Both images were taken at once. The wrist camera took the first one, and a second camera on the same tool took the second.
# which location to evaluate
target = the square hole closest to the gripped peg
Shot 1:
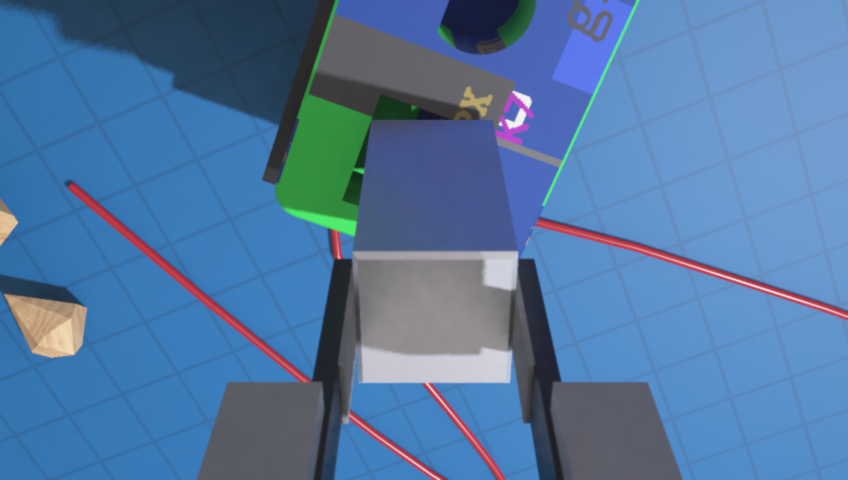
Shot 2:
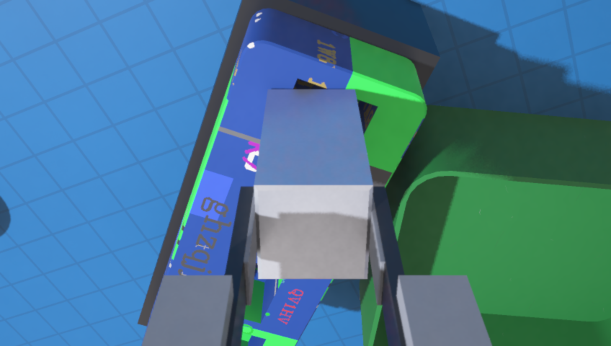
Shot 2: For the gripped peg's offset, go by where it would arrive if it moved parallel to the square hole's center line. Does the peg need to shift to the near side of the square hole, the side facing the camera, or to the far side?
far
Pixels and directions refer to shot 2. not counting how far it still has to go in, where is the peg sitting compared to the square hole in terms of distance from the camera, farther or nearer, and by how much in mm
nearer, 0.9 mm
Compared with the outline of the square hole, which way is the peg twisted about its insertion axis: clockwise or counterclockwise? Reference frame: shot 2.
It's twisted counterclockwise.
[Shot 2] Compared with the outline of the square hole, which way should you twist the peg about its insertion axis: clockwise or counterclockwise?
Twist it clockwise.
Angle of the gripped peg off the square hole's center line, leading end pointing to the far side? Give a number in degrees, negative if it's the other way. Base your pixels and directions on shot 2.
6
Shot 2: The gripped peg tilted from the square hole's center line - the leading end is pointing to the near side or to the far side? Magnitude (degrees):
6° to the far side
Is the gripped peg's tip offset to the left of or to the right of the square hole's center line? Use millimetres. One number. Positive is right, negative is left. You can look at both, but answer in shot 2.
-3.8
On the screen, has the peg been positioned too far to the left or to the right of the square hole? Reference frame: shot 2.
It has been positioned too far to the left.
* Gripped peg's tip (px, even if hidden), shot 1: (431, 173)
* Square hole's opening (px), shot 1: (416, 168)
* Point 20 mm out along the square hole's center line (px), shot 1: (417, 196)
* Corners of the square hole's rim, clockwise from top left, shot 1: (380, 93), (492, 134), (449, 237), (341, 200)
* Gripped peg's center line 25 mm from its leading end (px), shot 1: (432, 221)
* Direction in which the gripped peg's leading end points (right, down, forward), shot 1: [0.00, -0.49, 0.87]
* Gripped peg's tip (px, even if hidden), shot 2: (311, 127)
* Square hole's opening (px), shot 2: (322, 127)
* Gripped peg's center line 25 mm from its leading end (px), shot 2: (311, 162)
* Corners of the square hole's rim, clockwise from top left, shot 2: (297, 78), (378, 106), (344, 172), (268, 147)
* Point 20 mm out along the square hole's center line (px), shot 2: (322, 159)
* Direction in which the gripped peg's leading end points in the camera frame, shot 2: [0.00, -0.49, 0.87]
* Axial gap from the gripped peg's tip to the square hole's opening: 1.8 mm
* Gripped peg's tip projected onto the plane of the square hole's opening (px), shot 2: (311, 125)
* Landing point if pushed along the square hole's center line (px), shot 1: (431, 171)
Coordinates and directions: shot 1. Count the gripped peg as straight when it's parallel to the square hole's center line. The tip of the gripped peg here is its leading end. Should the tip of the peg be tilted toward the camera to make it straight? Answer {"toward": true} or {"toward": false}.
{"toward": false}
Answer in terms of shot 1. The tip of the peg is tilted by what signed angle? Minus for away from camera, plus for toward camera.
+6°
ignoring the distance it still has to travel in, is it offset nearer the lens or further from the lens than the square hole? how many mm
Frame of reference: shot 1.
further from the lens, 1.1 mm
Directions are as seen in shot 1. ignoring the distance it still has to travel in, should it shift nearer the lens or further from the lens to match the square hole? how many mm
nearer the lens, 1.1 mm
